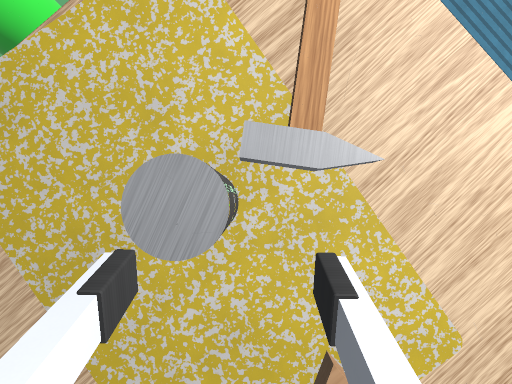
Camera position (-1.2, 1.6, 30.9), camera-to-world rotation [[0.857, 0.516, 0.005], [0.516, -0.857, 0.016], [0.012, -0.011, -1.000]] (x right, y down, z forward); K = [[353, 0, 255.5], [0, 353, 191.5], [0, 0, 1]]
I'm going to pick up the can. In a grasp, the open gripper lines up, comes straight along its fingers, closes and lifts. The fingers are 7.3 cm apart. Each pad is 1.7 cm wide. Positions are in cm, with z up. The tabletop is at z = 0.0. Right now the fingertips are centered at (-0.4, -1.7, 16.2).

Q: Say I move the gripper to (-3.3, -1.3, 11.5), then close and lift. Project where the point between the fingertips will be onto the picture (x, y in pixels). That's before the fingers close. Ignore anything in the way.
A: (190, 221)

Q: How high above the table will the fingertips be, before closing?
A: 11.5 cm

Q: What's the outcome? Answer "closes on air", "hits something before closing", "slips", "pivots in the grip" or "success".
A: success
